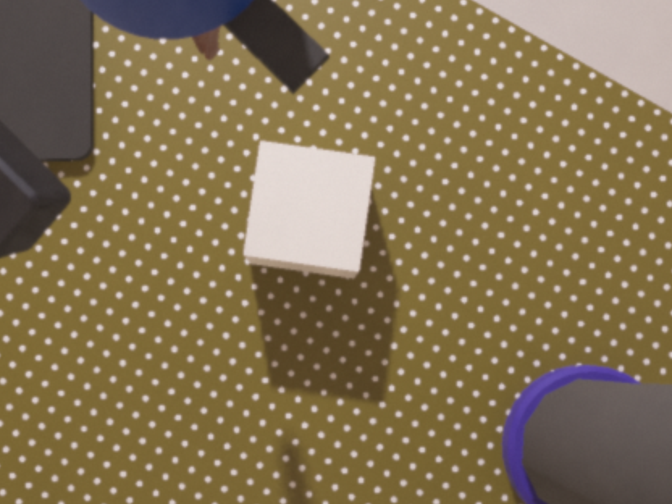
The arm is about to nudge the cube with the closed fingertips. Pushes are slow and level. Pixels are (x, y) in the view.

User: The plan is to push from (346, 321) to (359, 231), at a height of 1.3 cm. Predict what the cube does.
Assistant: It slides, and turns counterclockwise by about 30° (seen from above).

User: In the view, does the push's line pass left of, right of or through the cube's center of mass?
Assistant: Right of it

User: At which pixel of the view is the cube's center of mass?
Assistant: (309, 213)

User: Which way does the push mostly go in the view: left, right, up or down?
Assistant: up
